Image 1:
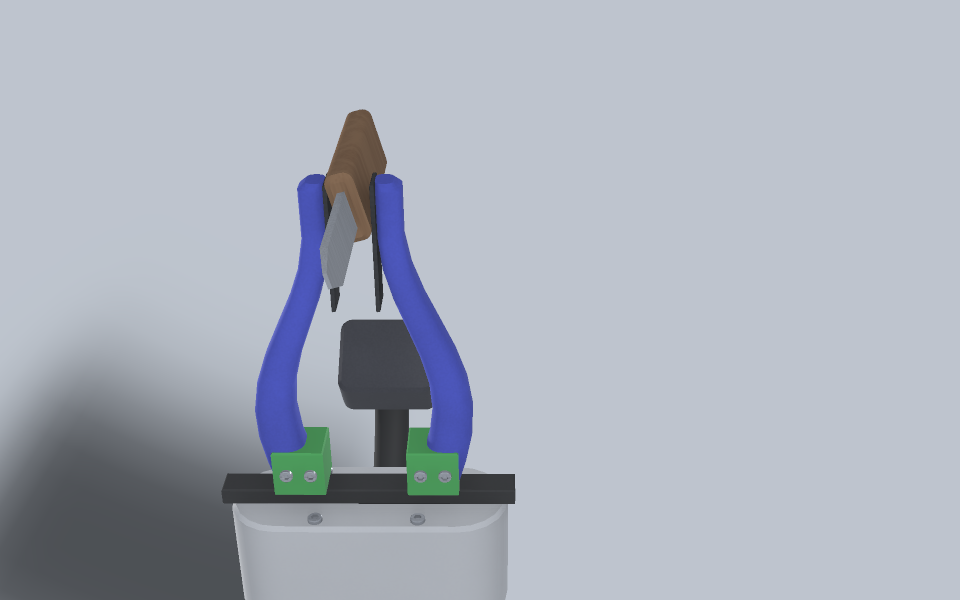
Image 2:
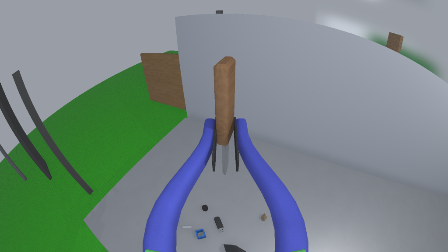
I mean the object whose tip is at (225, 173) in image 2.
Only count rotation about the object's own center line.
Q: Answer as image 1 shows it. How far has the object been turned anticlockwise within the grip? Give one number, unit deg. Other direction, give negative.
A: 15.4

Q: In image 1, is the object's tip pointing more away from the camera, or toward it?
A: Toward

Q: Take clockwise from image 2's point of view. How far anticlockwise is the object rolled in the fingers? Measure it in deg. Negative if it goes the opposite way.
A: -15.4
